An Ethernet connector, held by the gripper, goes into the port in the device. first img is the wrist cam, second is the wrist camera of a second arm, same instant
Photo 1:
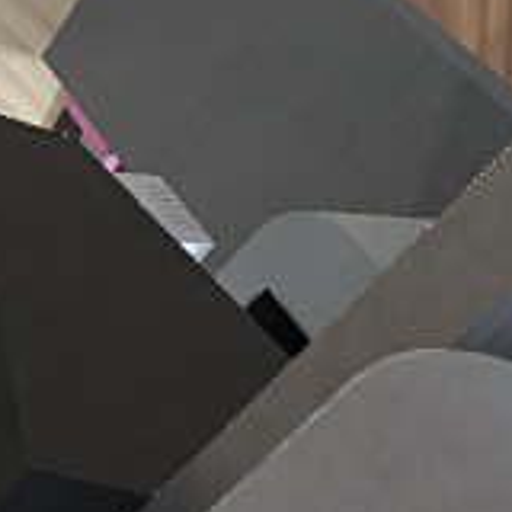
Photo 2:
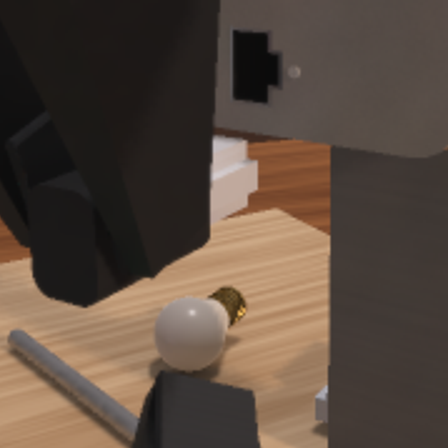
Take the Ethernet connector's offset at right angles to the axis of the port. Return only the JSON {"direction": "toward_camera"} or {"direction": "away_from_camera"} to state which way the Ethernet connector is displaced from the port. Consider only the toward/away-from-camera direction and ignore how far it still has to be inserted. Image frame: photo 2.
{"direction": "away_from_camera"}

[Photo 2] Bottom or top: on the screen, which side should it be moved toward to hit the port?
top

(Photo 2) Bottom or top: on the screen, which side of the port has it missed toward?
bottom
